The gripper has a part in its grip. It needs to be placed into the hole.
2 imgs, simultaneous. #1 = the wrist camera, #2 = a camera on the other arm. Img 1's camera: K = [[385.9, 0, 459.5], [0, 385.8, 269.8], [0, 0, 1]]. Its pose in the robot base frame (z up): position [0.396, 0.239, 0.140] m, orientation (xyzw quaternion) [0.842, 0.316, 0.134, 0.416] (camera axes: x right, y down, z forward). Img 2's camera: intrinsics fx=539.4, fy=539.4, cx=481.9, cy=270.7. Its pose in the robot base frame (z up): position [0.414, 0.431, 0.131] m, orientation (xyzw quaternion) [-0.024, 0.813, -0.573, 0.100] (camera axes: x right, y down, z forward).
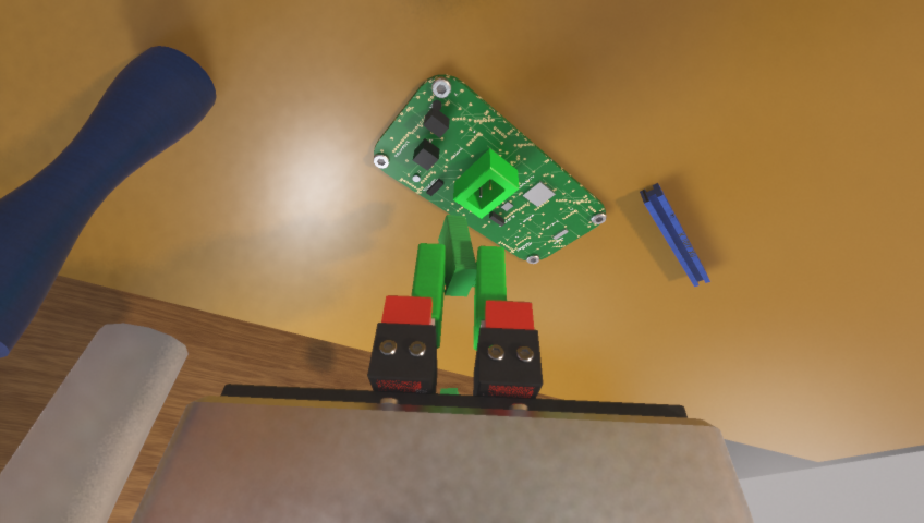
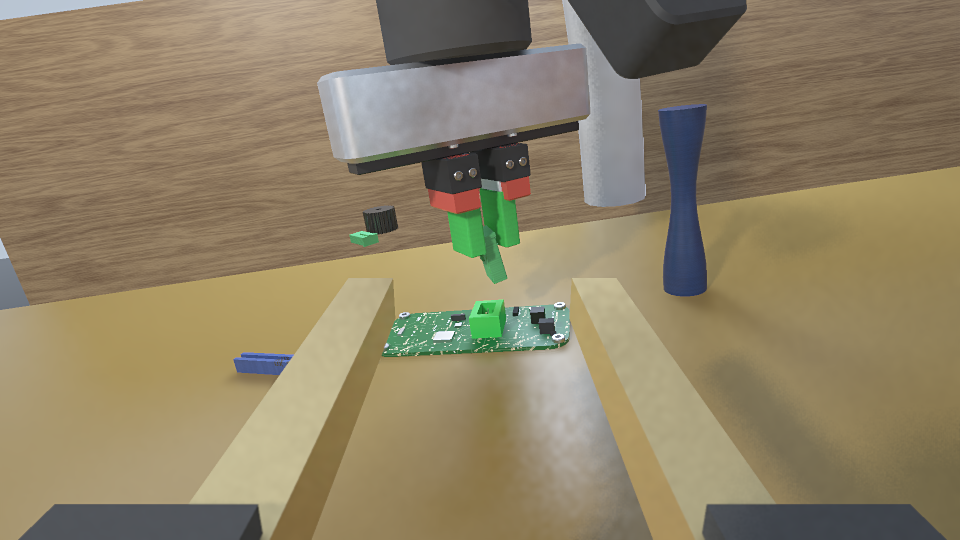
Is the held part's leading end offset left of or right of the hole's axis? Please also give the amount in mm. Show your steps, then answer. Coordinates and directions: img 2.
Tip at (497, 277), hole at (486, 308)
Gap along the axis ≈ 12.5 mm
Pushed straight in, it lands at (499, 297)
Its miss has a component of 14.6 px right
Scale that way ≈ 1.77 px/mm
Offset = 14.6 / 1.77 = 8.2 mm
So: 8.2 mm right
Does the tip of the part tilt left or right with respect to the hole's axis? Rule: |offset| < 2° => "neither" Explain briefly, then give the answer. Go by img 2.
Tip at (497, 277)
20 mm back along its center line: (487, 245)
If it were straight, that would be at (492, 243)
The difference has a component of 5.5 px left
At about 1.8 px/mm, that's 5.5 / 1.8 = 3.1 mm
Its tail end leans asin(3.1 / 20) = 9° that way, so its tip points right
So: Right
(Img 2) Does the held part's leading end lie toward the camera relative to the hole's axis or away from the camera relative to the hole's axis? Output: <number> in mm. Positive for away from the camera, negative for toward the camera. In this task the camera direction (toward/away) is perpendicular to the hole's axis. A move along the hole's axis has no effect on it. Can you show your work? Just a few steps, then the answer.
Img 2: tip at (497, 277), hole at (486, 308)
Img 1: tip at (451, 228), hole at (485, 195)
Let g be the gap along the axis, d the offset away from img 2's camera, and s the offset to the right in img 2
s ≈ 8.3 mm
In img 2 it looks 16.6 mm out along the axis: 0.92 g + 0.39 d - 0.01 s = 16.6
In img 1 it looks -14.1 mm across the axis (right is positive): -0.54 d - 0.84 s = -14.1
Solving: g = 12.5 mm, d = 13.2 mm
So: 13.2
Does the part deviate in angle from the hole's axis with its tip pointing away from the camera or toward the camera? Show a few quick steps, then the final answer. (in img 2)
If it were straight, the part would be seen about 70° from end-on
It's seen about 65° from end-on
Its tail end leans 70 - 65 = 5° toward the camera, so its tip points away from the camera
So: Away
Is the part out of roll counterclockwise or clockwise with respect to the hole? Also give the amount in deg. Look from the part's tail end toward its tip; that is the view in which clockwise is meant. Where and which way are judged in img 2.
25° counterclockwise
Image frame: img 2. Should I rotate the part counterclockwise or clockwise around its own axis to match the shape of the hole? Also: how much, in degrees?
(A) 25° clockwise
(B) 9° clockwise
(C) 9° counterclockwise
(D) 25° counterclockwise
A
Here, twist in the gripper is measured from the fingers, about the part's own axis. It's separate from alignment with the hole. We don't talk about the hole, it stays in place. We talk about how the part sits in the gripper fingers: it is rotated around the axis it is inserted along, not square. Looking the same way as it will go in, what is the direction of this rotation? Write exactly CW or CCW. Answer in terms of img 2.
CW
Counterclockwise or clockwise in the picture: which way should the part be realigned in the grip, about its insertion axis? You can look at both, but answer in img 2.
counterclockwise
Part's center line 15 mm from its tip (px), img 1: (456, 255)
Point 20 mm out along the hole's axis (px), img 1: (485, 229)
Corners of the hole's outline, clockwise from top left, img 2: (480, 303), (496, 302), (492, 313), (476, 314)
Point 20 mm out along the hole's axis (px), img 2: (481, 274)
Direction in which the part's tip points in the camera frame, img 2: [0.28, 0.87, 0.41]
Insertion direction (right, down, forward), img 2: [0.13, 0.94, 0.32]
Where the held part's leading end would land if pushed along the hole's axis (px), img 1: (453, 207)
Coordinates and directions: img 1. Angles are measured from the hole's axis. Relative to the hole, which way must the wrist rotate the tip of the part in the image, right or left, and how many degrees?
Right, 10 degrees
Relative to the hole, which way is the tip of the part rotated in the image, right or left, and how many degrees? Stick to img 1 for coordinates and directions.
Left, 10 degrees
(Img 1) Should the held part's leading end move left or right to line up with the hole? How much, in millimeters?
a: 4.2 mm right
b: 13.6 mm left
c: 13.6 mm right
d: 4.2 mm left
c
